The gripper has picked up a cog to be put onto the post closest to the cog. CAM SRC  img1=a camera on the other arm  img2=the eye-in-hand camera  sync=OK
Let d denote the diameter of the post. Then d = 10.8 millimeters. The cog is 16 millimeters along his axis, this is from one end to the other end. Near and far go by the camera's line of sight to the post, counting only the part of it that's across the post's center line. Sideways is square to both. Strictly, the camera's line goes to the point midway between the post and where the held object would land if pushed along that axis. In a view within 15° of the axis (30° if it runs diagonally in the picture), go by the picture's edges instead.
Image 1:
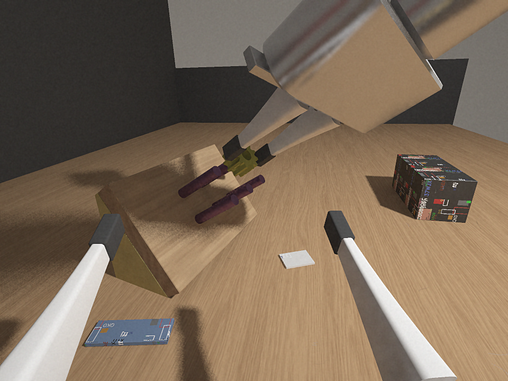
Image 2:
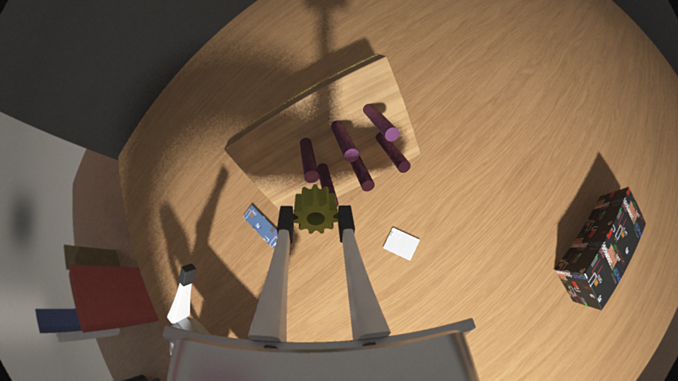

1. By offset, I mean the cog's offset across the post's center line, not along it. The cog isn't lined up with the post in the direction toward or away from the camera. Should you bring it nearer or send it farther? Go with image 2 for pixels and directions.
Nearer
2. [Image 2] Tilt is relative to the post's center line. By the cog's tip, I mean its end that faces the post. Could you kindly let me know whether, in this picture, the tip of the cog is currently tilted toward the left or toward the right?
The tip is tilted toward the right.
